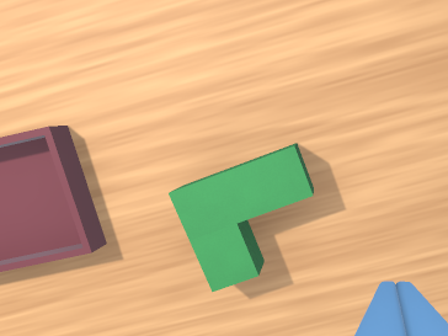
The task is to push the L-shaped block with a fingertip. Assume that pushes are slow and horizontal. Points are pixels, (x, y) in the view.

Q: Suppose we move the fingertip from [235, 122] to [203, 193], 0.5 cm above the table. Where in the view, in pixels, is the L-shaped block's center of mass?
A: [239, 209]

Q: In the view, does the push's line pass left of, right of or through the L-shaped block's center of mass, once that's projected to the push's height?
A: Left of it

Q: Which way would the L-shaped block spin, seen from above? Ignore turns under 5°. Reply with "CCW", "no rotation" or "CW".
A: CCW
